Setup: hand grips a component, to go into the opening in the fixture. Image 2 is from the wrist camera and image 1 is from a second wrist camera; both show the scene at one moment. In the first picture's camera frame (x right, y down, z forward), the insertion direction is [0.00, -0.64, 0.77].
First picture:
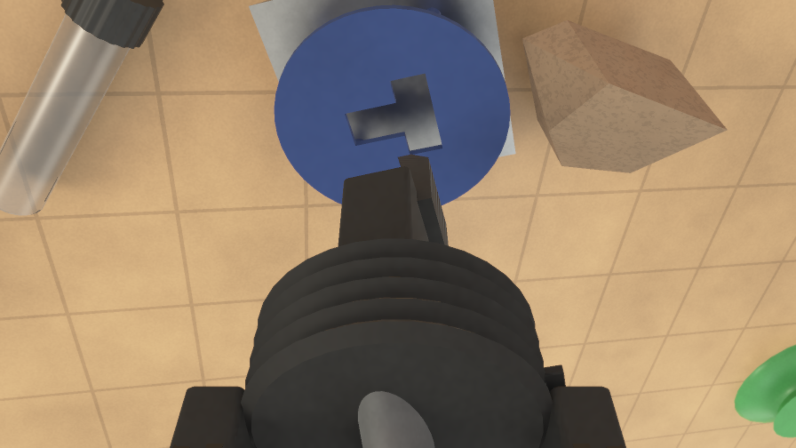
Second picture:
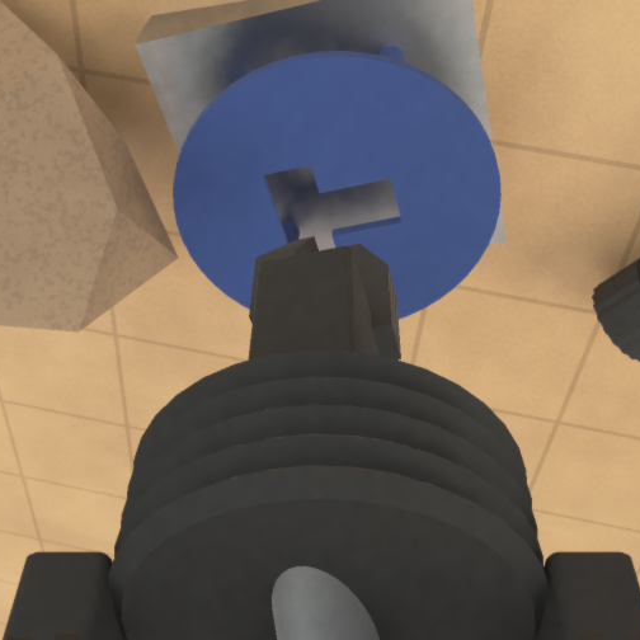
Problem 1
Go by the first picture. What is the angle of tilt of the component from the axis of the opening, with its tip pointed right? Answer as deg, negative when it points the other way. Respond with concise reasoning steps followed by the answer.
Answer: Tip at (395, 175)
50 mm back along its center line: (397, 343)
If it were straight, that would be at (393, 340)
The difference has a component of 3.8 px right
At about 5.62 px/mm, that's 3.8 / 5.62 = 0.7 mm
Its tail end leans asin(0.7 / 50) = 1° that way, so its tip points left
Answer: -1

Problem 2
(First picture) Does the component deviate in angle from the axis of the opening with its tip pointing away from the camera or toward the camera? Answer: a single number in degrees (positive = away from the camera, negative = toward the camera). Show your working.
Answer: Tip at (395, 175)
50 mm back along its center line: (397, 343)
If it were straight, that would be at (393, 340)
The difference has a component of 2.7 px away from the camera
At about 3.64 px/mm, that's 2.7 / 3.64 = 0.7 mm
Its tail end leans asin(0.7 / 50) = 1° that way, so its tip points toward the camera
Answer: -1

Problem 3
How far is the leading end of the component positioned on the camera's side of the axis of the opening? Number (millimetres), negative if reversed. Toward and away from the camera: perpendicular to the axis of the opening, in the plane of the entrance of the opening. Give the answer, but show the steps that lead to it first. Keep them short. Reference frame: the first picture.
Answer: The first picture: tip at (395, 175), opening at (391, 121)
The second picture: tip at (332, 258), opening at (337, 212)
Let g be the gap along the axis, d the offset away from the first picture's camera, and s the offset to the right in the first picture
s ≈ 1.1 mm
In the first picture it looks 12.7 mm out along the axis: 0.51 g + 0.86 d - 0.01 s = 12.7
In the second picture it looks 7.5 mm out along the axis: 0.57 g - 0.82 d - 0.03 s = 7.5
Solving: g = 18.6 mm, d = 3.7 mm
Answer: -3.7
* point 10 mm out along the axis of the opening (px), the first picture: (391, 142)
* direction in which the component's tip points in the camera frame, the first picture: [-0.01, -0.65, 0.76]
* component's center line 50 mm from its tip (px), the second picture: (330, 497)
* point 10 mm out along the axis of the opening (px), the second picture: (338, 245)
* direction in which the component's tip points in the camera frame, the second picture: [0.01, -0.65, 0.76]
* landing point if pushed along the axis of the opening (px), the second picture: (332, 195)
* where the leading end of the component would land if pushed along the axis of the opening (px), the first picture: (395, 134)

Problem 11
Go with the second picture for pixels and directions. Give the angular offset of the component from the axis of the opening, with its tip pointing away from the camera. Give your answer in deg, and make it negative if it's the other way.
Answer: 1

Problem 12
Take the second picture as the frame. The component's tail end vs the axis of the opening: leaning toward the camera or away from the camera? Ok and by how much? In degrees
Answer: toward, 1°
